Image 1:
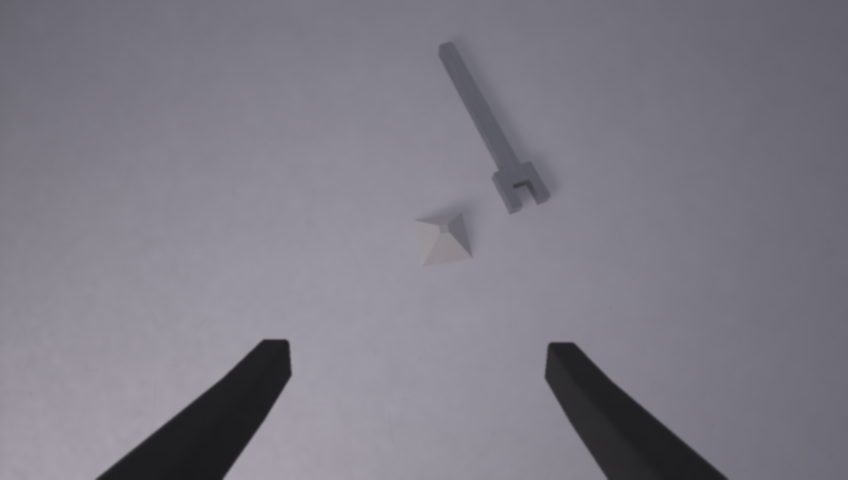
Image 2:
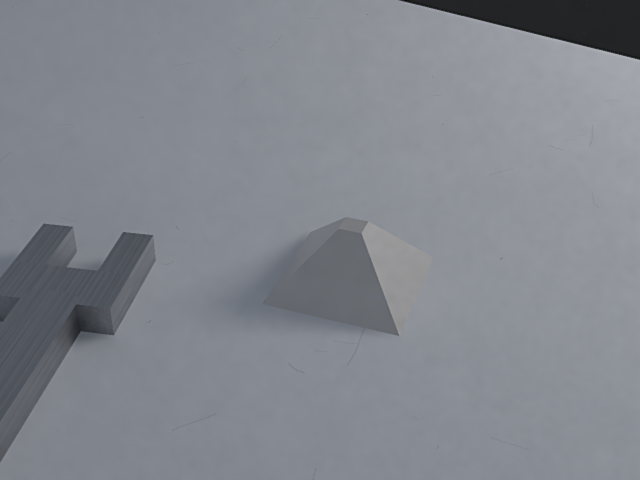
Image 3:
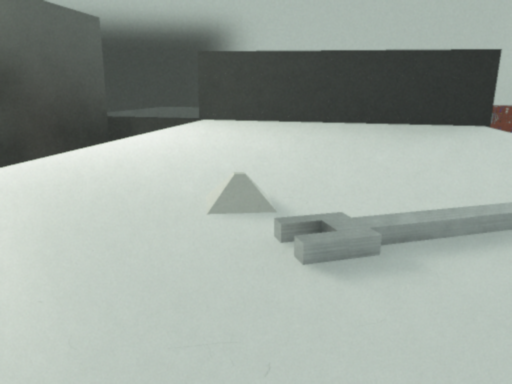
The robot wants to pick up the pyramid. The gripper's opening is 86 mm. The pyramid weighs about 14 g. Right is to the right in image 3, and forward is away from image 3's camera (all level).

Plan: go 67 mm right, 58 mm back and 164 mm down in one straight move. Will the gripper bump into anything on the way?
Yes.
